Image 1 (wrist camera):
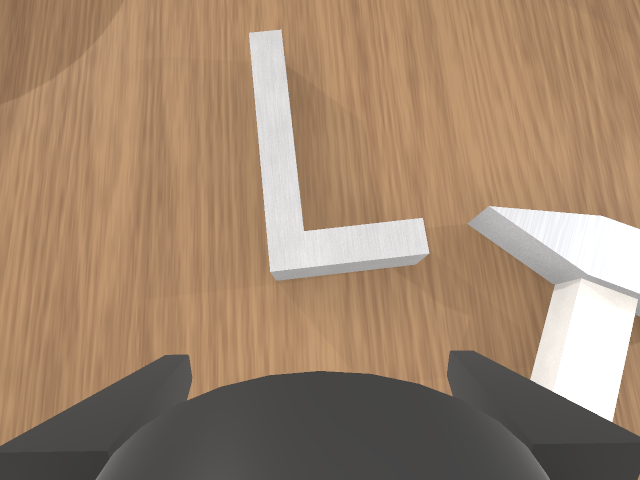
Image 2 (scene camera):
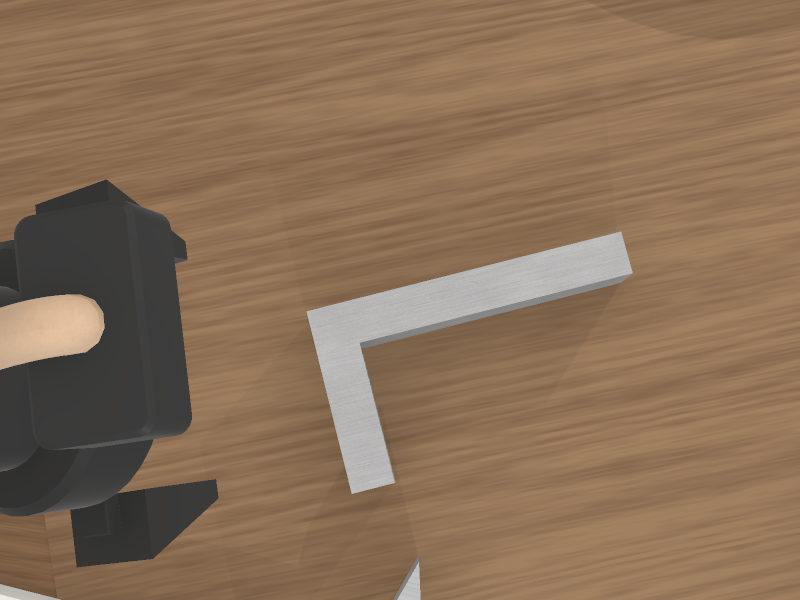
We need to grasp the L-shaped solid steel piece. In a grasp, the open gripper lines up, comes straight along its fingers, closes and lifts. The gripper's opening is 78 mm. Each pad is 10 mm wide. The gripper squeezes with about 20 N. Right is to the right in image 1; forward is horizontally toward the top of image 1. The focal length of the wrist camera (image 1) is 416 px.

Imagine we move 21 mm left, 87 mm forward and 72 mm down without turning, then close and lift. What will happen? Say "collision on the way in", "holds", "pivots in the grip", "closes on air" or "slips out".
holds
